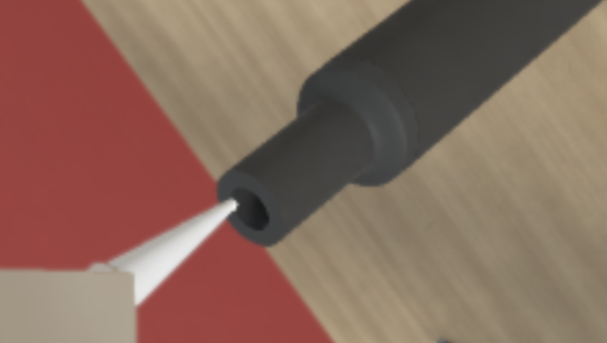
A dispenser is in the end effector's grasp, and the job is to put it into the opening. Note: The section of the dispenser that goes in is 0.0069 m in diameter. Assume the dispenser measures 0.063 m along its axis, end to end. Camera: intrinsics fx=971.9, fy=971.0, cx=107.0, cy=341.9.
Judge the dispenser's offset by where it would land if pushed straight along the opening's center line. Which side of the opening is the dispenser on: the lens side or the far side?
the lens side

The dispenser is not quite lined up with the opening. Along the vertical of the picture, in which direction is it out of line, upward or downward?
Upward
